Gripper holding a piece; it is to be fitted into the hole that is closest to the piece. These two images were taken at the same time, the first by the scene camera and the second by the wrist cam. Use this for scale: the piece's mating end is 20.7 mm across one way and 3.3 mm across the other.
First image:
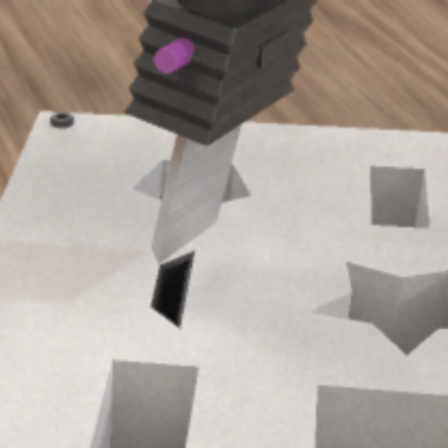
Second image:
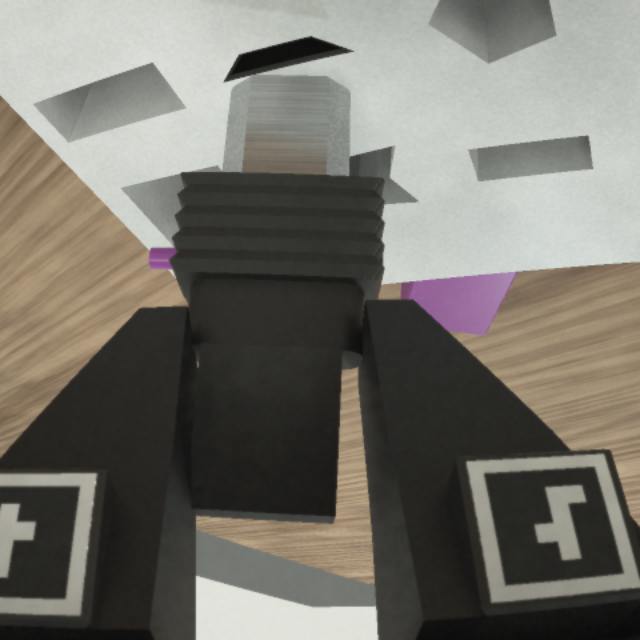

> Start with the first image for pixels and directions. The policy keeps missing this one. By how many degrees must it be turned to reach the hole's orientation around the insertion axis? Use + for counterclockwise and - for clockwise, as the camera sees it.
23°
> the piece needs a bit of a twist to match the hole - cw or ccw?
ccw
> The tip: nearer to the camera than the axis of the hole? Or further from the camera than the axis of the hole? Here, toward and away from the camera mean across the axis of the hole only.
further
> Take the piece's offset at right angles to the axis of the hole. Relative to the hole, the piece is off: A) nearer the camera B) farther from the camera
B
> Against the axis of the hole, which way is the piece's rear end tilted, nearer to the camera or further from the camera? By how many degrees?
0°
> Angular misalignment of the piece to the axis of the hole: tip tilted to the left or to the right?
left
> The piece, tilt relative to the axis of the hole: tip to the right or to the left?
left
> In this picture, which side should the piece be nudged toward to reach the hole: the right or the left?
It should be nudged toward the left.
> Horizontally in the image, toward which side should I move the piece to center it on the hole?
The left.
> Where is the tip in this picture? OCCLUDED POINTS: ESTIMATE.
(178, 240)
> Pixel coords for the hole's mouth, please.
(171, 286)
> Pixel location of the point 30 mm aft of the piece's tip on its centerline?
(221, 60)
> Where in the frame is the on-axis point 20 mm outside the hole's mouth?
(177, 172)
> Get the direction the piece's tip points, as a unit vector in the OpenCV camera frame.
[-0.14, 0.76, 0.64]
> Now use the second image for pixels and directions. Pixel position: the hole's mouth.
(280, 56)
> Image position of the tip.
(290, 80)
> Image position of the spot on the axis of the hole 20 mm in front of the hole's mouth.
(263, 134)
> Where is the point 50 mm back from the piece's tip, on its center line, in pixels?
(272, 355)
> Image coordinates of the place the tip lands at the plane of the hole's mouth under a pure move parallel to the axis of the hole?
(295, 55)
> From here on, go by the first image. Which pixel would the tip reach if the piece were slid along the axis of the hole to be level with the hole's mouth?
(176, 278)
